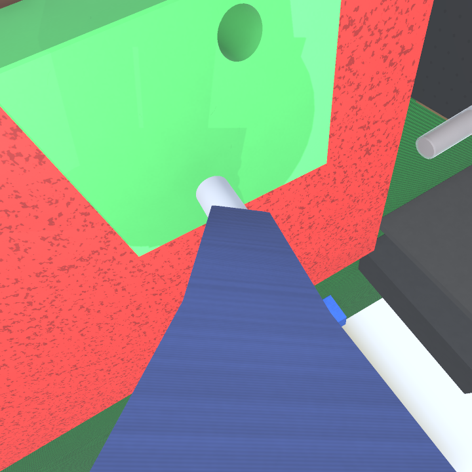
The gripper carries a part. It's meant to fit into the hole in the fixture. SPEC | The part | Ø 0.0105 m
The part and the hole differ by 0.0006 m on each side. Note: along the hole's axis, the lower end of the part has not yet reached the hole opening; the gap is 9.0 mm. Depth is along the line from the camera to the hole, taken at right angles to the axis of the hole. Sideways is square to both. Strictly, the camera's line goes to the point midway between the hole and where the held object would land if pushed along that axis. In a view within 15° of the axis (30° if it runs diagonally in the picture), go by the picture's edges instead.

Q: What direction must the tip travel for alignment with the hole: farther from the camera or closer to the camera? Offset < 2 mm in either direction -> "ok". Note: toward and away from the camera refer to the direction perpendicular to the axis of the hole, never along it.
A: closer
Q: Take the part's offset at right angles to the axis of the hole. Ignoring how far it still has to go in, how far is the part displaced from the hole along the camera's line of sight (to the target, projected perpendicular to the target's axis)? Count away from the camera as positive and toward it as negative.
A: +23 mm
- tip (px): (212,190)
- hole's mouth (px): (240,34)
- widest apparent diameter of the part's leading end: 35 px
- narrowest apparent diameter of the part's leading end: 25 px
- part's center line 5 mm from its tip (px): (219,201)
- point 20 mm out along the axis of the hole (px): (284,68)
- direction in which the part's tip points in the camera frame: [-0.44, -0.70, 0.57]
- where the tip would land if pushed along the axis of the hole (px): (201,172)
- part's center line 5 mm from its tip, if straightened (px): (219,201)
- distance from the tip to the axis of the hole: 38 mm
